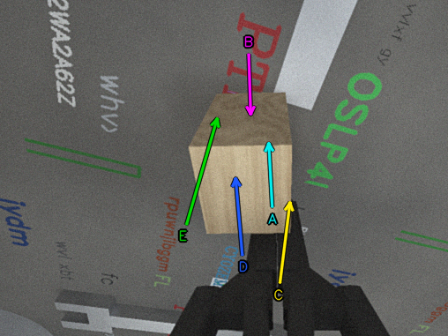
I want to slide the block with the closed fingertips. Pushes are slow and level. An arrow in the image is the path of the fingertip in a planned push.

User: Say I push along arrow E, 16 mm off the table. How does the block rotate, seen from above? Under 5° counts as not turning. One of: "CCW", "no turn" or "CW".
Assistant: CW
